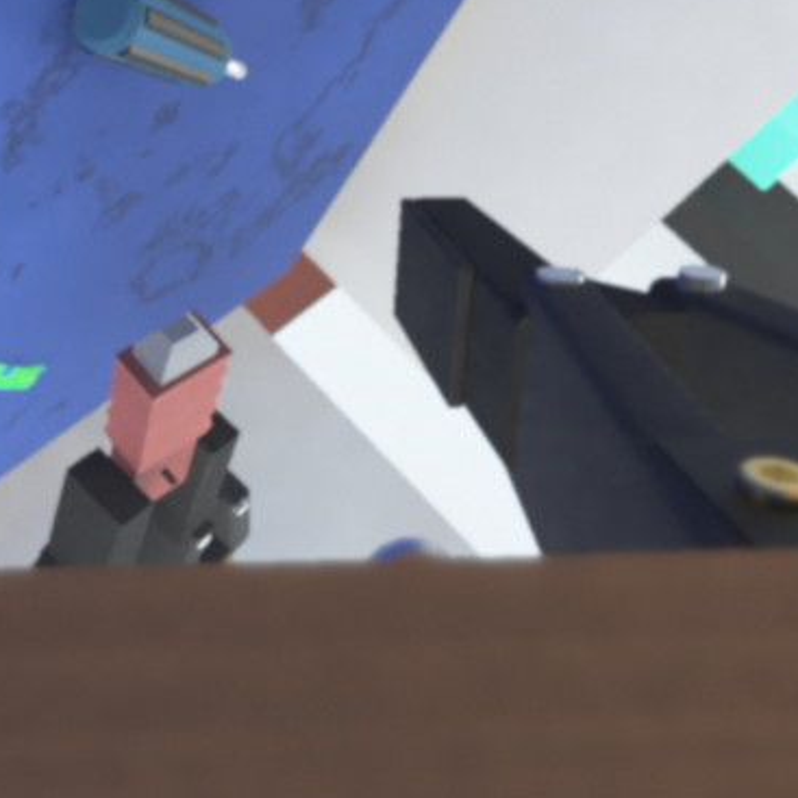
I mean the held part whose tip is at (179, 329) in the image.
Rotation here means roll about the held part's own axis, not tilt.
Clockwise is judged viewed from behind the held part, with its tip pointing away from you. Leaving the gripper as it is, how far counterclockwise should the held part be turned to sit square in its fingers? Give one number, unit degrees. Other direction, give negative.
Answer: -6
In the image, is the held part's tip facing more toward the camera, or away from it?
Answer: toward
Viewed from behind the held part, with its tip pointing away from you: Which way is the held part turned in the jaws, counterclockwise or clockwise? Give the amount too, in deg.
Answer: 6° counterclockwise
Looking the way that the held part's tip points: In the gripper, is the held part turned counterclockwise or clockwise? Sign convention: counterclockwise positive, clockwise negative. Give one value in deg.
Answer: +6
